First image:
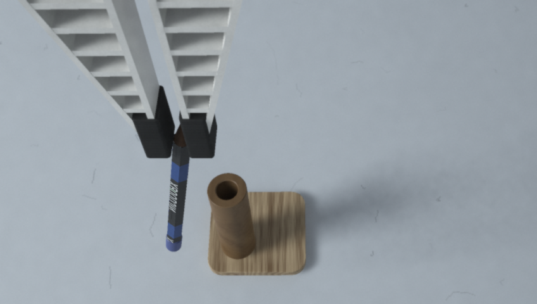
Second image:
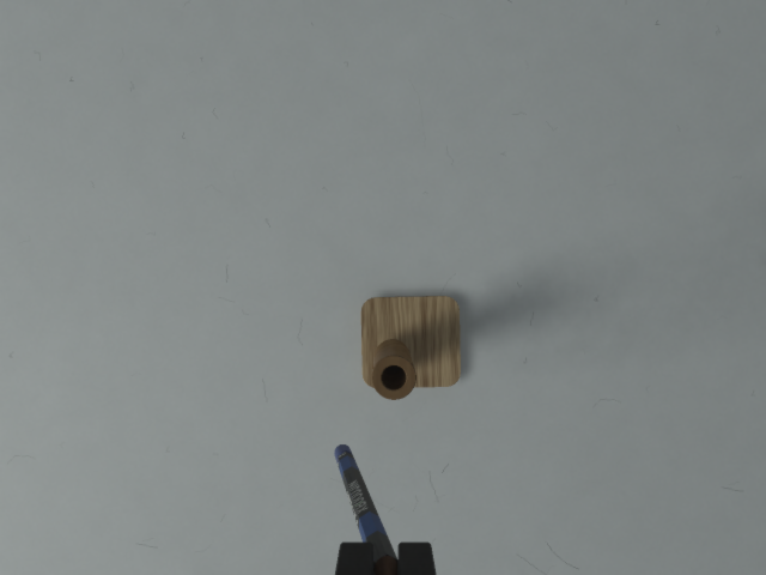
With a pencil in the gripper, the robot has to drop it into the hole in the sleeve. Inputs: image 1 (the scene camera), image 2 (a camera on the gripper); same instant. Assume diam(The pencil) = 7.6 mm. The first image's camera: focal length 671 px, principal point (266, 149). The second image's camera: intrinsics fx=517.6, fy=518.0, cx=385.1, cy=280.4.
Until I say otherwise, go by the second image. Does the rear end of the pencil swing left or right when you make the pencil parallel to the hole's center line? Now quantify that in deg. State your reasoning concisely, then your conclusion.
Leading end at (342, 451)
50 mm back along its center line: (359, 497)
If it were straight, that would be at (330, 497)
The difference has a component of 28.4 px right
At about 2.78 px/mm, that's 28.4 / 2.78 = 10.2 mm
Its rear end leans asin(10.2 / 50) = 12° that way, so its leading end points left
Answer: 12 degrees left
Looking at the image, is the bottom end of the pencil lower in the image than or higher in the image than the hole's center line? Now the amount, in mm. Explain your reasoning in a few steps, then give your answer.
Leading end at (342, 451), hole at (393, 377)
Gap along the axis ≈ 3.3 mm
Pushed straight in, it lands at (342, 449)
Its miss has a component of 71.7 px down in the image
Scale that way ≈ 2.17 px/mm
Offset = 71.7 / 2.17 = 33.0 mm
Answer: 33.0 mm lower
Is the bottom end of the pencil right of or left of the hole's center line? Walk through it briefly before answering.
Leading end at (342, 451), hole at (393, 377)
Gap along the axis ≈ 3.3 mm
Pushed straight in, it lands at (342, 449)
Its miss has a component of 51.1 px left
Scale that way ≈ 2.16 px/mm
Offset = 51.1 / 2.16 = 23.7 mm
Answer: left
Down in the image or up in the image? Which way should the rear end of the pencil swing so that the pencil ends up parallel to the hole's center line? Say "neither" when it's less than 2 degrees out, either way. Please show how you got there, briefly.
Leading end at (342, 451)
50 mm back along its center line: (359, 497)
If it were straight, that would be at (330, 497)
The difference has a component of 0.4 px down in the image
At about 2.78 px/mm, that's 0.4 / 2.78 = 0.1 mm
Its rear end leans asin(0.1 / 50) = 0° that way
Answer: neither
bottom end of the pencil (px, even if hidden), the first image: (173, 245)
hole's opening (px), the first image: (226, 189)
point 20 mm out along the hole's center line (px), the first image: (222, 170)
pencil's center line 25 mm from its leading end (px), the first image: (175, 223)
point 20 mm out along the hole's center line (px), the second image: (394, 386)
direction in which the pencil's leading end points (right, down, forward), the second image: [-0.20, 0.00, 0.98]
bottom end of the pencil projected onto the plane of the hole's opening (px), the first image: (174, 248)
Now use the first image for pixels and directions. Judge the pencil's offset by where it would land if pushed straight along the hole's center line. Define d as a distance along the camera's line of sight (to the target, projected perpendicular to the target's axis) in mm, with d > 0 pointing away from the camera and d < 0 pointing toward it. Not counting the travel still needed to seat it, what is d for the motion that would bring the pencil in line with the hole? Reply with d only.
23.0
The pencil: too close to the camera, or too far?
Too close
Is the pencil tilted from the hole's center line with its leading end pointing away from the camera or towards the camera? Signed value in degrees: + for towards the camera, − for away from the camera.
-4
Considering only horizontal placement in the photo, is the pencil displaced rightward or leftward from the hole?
It's displaced leftward.
